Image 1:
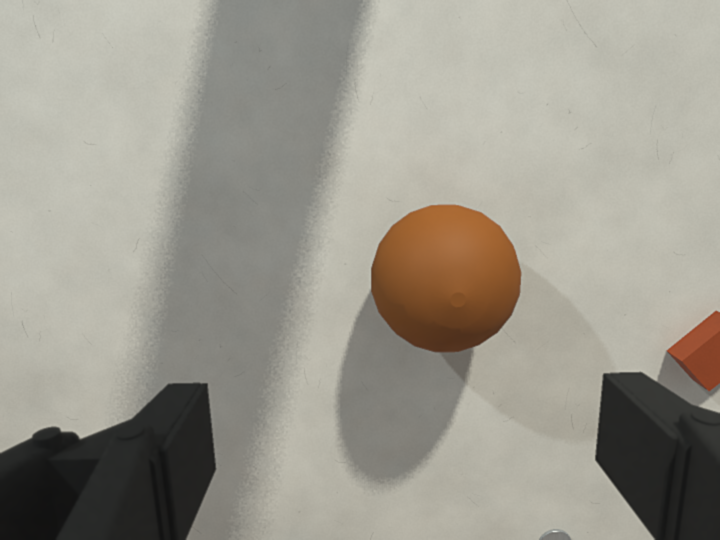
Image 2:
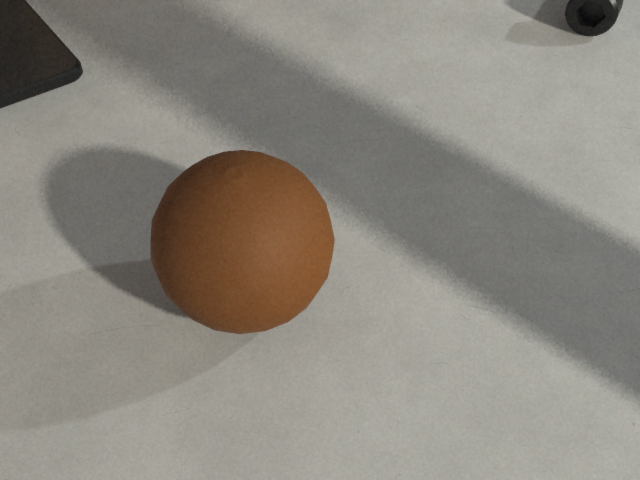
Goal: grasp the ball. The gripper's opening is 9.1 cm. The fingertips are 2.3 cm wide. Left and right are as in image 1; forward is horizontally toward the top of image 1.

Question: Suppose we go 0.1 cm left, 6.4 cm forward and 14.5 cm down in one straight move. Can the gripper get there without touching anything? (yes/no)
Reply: yes
